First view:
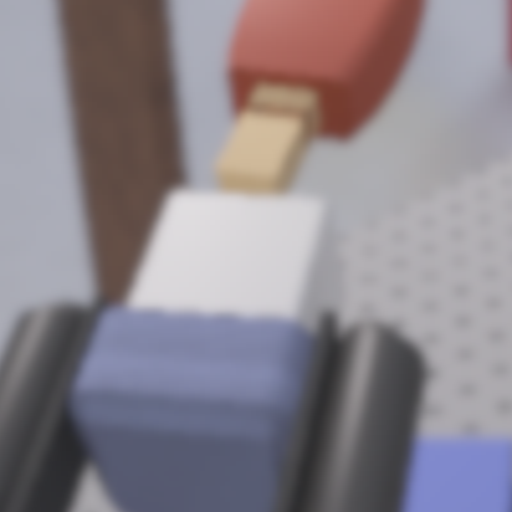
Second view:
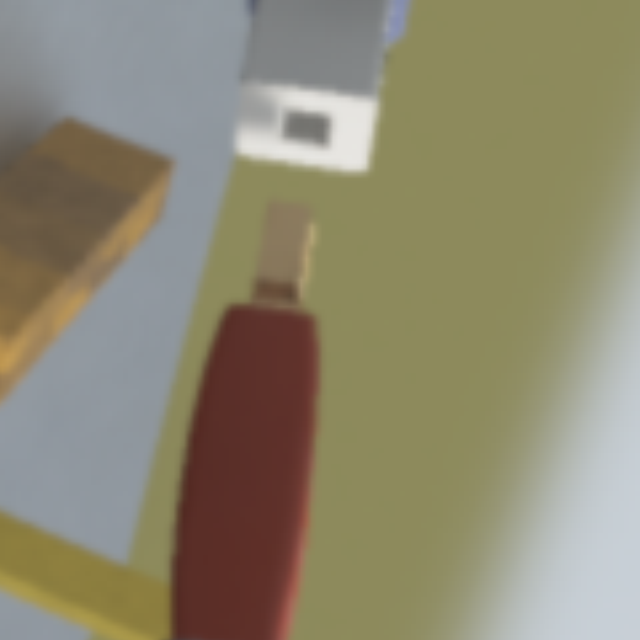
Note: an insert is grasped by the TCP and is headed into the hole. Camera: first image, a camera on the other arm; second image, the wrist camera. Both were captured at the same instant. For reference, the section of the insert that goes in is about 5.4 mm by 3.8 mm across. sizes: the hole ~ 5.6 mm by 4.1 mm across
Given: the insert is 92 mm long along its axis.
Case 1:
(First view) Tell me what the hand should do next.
Tilt the insert's tail end 6 deg to the left and 3 deg further from the camera, pivoting on its tip. Move the insert 2 mm to the right and 1 mm nearer to the camera. Then push it straight in.
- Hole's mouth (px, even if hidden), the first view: x=259, y=249
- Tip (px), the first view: x=246, y=190
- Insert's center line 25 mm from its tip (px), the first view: x=332, y=21
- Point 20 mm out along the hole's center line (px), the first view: x=307, y=98
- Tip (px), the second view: x=290, y=218
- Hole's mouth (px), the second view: x=304, y=128
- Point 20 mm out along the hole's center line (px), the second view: x=269, y=348
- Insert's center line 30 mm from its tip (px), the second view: x=239, y=554
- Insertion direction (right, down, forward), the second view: [0.08, -0.91, 0.41]
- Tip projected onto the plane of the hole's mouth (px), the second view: x=302, y=143
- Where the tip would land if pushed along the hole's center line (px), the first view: x=227, y=248
